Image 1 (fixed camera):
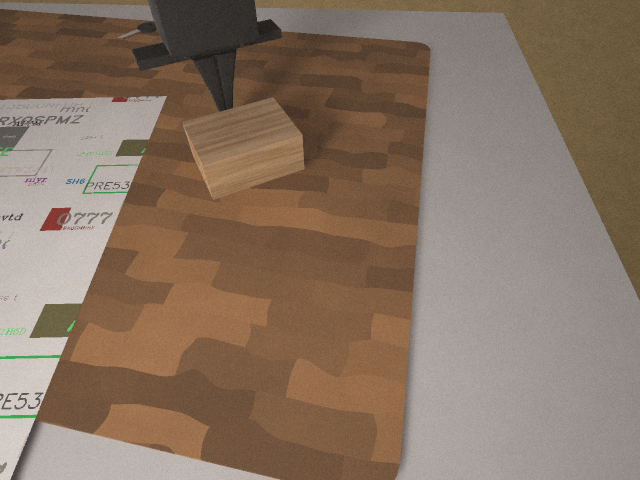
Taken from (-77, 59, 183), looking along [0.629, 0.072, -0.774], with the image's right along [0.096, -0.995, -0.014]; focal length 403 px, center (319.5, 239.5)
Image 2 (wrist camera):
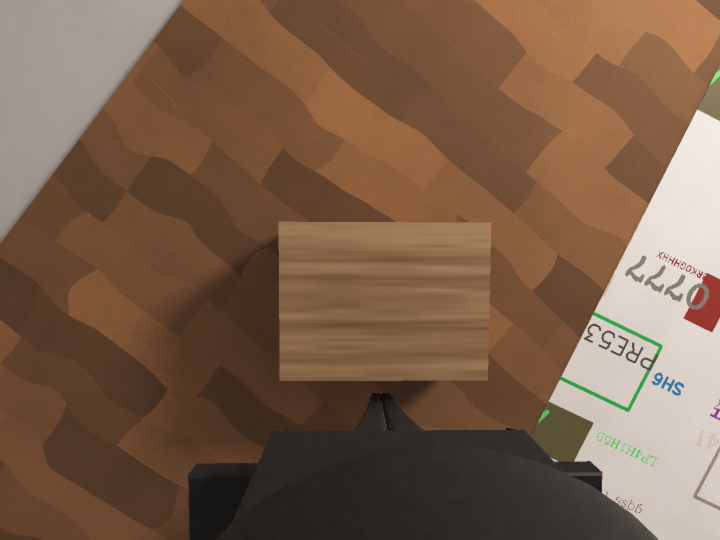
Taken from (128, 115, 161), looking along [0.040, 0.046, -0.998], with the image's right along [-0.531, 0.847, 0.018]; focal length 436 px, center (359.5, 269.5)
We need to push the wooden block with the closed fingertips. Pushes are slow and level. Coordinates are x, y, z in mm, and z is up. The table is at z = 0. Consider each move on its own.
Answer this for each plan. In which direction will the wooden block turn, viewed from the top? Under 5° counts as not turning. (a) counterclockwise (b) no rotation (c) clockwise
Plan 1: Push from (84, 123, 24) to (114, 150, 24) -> c
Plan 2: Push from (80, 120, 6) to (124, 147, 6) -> c
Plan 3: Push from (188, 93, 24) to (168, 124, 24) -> a
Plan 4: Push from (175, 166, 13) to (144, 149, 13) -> a
